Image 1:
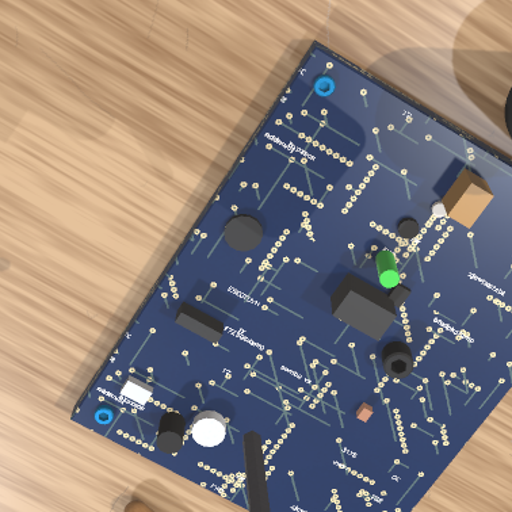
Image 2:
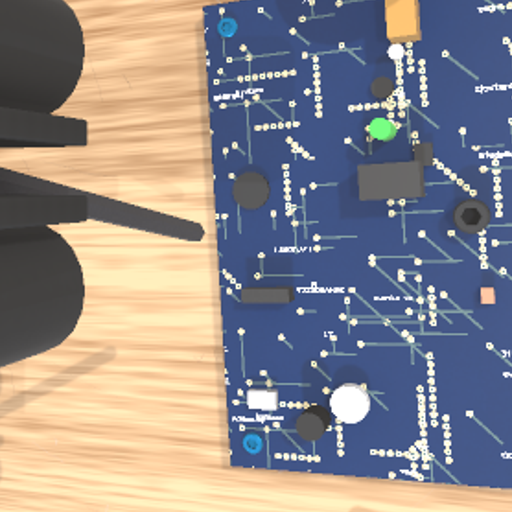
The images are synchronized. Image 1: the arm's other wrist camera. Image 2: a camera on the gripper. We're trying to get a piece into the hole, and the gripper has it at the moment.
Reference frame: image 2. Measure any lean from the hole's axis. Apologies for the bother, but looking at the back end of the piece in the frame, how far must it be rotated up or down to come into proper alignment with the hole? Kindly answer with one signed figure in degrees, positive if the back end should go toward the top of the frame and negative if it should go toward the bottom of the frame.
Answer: -8°

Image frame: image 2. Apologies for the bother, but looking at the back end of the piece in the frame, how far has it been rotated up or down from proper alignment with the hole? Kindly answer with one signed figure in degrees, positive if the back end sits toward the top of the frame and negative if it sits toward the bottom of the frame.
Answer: +8°

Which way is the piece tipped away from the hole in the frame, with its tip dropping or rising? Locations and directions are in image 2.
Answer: dropping

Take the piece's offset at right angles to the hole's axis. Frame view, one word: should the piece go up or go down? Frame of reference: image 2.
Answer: up

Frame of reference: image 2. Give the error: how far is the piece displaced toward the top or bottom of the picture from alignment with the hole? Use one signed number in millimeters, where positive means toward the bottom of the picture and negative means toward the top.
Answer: +1.2 mm

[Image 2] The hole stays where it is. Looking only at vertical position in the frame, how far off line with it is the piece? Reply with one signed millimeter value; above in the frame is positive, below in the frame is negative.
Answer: -1.2 mm

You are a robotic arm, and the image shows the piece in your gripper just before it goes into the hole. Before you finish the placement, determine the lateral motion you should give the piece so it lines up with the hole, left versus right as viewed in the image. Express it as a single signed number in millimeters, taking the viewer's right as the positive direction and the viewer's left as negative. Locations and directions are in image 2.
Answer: +34.9 mm

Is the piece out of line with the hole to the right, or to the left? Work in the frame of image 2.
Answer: left

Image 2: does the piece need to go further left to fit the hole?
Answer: no
